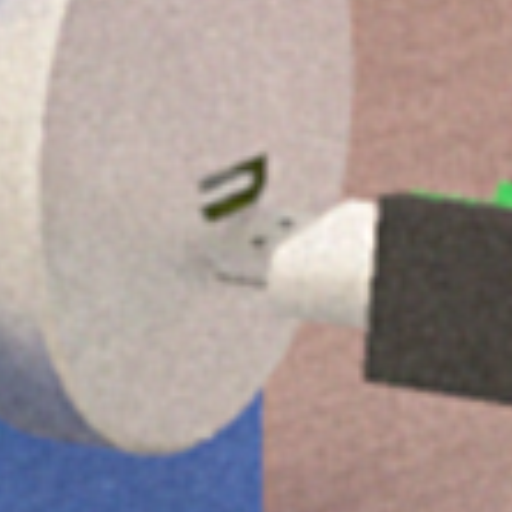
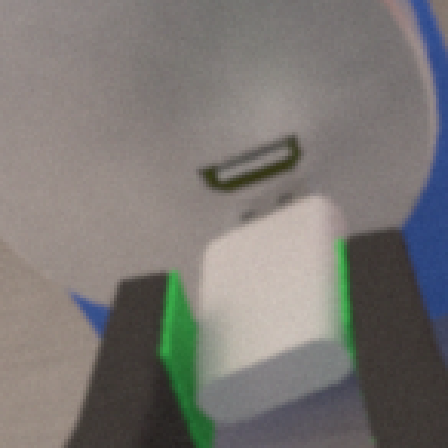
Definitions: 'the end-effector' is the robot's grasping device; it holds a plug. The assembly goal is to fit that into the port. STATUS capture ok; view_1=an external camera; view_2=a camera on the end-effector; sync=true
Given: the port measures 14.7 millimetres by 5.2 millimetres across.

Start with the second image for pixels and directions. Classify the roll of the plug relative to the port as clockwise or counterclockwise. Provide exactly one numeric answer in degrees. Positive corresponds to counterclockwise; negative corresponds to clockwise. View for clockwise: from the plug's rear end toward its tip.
6

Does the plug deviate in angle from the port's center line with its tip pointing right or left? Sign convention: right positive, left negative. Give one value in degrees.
0

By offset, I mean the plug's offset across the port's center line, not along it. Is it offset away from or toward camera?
Away

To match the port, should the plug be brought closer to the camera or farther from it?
Closer
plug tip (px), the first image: (239, 247)
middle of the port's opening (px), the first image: (233, 190)
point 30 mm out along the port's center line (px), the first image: (482, 223)
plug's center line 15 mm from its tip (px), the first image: (361, 264)
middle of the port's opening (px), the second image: (253, 167)
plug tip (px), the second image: (273, 202)
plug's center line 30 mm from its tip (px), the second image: (273, 335)
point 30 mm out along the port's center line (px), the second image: (250, 297)
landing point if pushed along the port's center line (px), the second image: (273, 200)
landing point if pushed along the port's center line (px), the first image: (235, 246)

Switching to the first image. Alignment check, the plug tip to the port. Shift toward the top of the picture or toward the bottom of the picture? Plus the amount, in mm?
up, 6 mm

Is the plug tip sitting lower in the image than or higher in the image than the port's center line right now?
lower
